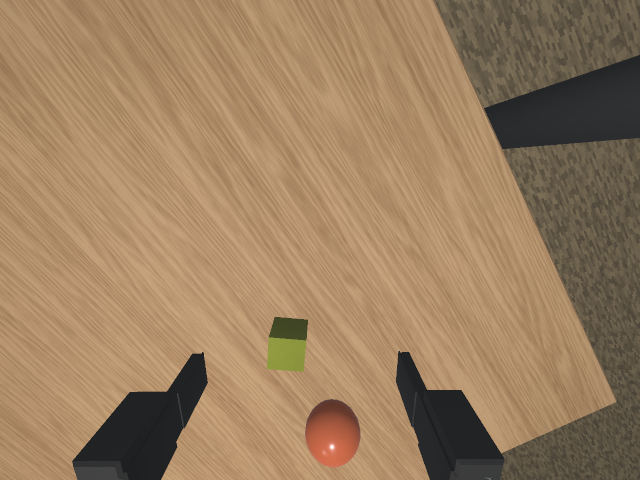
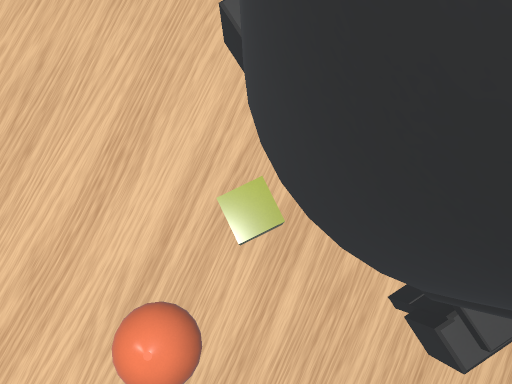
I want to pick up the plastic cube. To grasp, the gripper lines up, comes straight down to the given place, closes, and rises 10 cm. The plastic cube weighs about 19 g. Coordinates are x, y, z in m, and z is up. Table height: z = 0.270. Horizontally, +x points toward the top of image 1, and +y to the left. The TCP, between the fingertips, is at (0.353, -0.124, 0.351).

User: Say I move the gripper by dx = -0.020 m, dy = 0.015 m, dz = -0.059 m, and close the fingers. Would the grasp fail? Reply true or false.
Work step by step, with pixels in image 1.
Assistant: Open fingertips: (221, 332) and (353, 331)
Their height above the table: 0.021 m
Way in: clear.
The fingers overlap it by 0.006 m from their tips.
Width at the pads: 0.027 m
Once gripped, the pads press on it head-on.
Weight: about 19 g
Center of mass: (288, 343), 0.011 m horizontally from the middle of where it's gripped
The pads can hold that.
Answer: false
